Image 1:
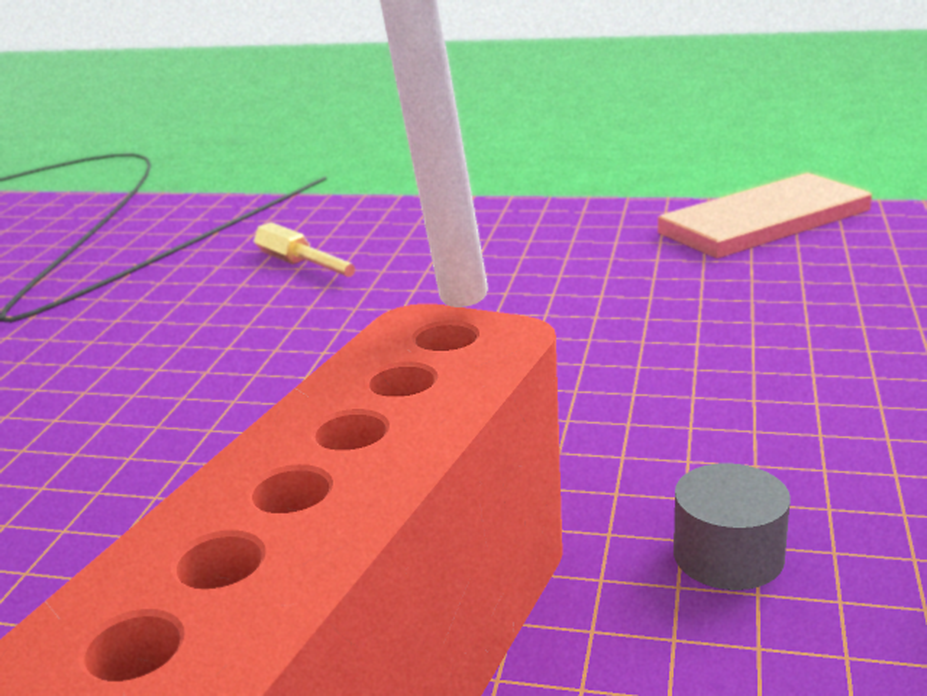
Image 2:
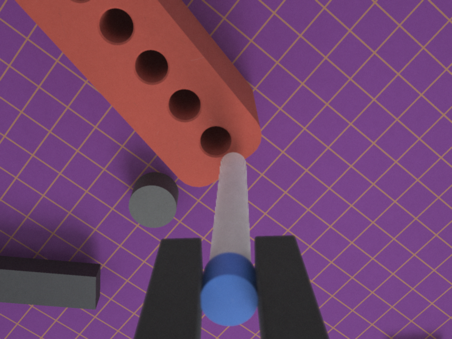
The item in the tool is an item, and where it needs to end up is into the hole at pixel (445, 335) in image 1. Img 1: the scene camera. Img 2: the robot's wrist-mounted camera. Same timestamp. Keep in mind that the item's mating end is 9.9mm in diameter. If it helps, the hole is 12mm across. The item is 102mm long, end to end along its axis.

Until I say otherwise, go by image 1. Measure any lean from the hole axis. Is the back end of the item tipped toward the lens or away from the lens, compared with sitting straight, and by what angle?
Toward the lens, 5°

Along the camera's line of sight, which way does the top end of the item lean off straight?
Toward the camera

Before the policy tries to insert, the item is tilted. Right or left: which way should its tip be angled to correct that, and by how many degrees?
Left, 6 degrees

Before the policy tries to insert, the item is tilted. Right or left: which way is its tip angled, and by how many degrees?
Right, 6 degrees

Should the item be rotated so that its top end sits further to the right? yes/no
yes

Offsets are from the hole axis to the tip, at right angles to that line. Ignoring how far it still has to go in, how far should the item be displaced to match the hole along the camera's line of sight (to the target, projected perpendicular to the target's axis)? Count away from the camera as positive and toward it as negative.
-9.3 mm

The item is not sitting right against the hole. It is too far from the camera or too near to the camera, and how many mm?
Too far from the camera, by 9.3 mm.

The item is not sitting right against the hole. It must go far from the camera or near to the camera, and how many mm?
Near to the camera, by 9.3 mm.

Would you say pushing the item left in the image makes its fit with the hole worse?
No

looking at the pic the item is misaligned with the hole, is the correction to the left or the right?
to the left
